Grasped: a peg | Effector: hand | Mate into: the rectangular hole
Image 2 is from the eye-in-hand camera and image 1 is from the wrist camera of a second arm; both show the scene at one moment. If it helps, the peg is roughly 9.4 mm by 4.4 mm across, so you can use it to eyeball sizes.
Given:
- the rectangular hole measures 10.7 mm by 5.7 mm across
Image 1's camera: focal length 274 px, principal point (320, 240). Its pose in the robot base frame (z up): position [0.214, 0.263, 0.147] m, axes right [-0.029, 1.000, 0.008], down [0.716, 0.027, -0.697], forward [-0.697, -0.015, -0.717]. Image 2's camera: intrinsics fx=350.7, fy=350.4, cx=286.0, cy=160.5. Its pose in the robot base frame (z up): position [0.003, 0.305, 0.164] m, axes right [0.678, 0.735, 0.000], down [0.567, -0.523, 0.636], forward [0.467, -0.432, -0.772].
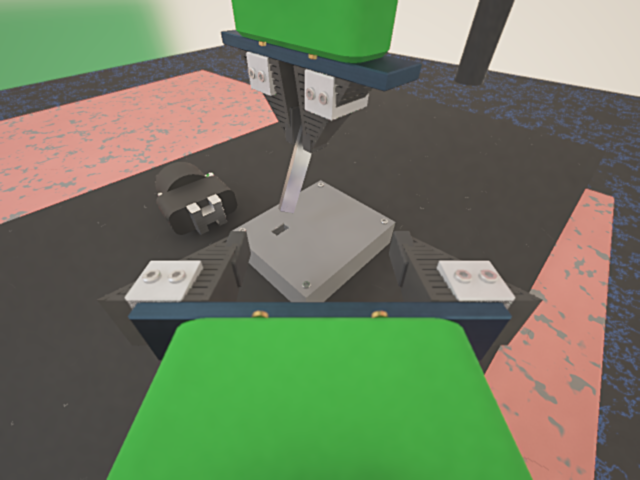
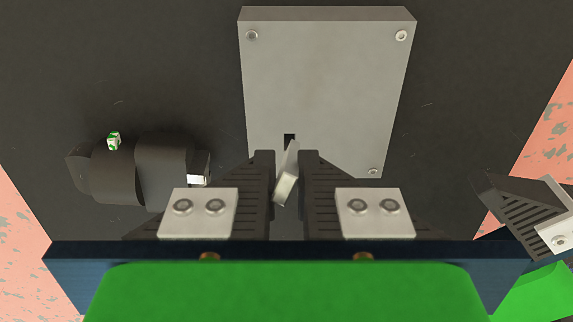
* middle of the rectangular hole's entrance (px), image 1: (280, 229)
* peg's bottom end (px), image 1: (285, 211)
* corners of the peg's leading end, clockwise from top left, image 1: (278, 209), (290, 211), (292, 213), (280, 211)
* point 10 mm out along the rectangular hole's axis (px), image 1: (278, 217)
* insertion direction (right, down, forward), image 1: [-0.01, 0.70, 0.72]
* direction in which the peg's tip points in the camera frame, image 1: [-0.30, 0.88, 0.37]
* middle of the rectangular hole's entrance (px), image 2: (289, 142)
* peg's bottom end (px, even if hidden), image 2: (291, 149)
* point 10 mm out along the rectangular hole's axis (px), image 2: (289, 154)
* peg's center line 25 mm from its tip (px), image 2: (289, 159)
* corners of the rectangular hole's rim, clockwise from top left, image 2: (283, 134), (295, 134), (295, 151), (284, 151)
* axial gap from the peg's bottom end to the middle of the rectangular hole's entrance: 12.7 mm
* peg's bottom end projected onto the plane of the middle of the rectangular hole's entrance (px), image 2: (291, 134)
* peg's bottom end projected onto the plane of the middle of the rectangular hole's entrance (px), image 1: (287, 225)
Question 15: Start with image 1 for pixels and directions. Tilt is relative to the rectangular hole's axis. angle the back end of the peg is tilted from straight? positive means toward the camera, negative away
-20°
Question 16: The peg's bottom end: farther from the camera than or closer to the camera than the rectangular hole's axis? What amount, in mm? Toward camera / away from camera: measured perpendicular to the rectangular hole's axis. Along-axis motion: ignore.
2.4 mm farther
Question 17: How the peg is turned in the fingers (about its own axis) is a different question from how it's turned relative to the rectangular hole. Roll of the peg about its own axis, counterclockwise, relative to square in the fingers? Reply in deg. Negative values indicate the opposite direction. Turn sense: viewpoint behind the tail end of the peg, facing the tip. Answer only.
-24
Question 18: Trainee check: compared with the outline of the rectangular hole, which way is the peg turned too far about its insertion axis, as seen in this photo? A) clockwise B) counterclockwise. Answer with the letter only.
A
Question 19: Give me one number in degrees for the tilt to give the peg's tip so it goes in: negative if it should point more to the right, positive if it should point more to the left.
-21°
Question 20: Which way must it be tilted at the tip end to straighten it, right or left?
right
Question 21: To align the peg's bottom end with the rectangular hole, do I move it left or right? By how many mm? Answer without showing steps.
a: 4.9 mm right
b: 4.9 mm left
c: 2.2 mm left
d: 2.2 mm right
b
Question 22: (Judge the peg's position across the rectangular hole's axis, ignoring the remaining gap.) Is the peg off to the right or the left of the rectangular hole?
It's off to the right.
